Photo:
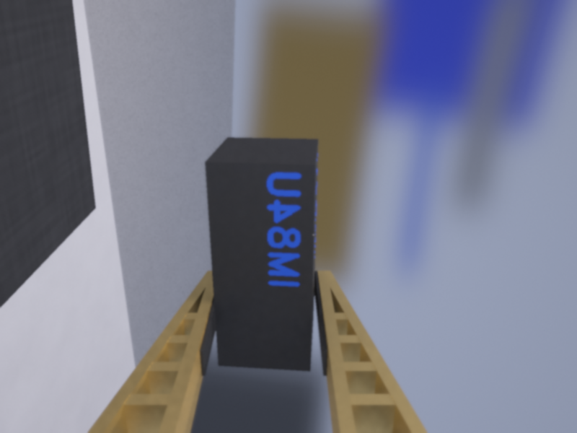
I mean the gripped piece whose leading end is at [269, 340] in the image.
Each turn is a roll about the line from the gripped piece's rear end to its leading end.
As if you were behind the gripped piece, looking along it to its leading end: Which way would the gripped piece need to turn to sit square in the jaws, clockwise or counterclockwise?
Counterclockwise
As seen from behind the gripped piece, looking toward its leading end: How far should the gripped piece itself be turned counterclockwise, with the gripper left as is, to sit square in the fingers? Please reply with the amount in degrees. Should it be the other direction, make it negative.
+5.1
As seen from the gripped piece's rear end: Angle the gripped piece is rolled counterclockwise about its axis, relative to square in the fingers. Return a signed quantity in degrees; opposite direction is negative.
-5.1
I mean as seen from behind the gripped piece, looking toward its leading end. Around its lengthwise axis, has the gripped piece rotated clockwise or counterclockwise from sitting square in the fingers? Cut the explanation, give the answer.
Clockwise
